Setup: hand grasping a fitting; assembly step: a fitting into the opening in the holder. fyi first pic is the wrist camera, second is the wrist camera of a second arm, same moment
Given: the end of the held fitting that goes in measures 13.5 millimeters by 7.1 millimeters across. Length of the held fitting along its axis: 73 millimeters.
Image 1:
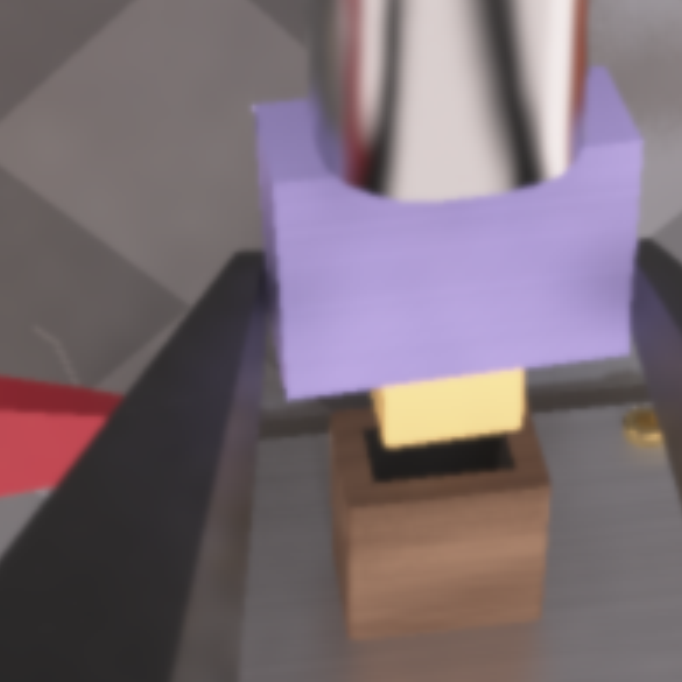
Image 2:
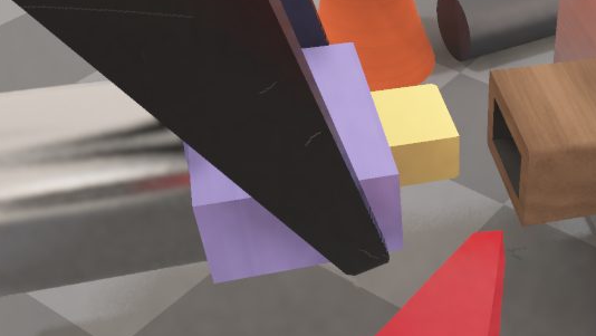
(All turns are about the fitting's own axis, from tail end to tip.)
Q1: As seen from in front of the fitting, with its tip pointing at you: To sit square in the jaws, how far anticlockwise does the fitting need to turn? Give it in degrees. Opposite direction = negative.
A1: 9
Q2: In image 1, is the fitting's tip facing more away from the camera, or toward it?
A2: Away
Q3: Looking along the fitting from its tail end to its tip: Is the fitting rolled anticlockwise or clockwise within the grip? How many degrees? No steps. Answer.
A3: Anticlockwise, 9°
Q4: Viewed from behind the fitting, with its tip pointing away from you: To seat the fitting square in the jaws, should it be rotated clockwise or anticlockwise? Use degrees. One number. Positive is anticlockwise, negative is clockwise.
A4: -9
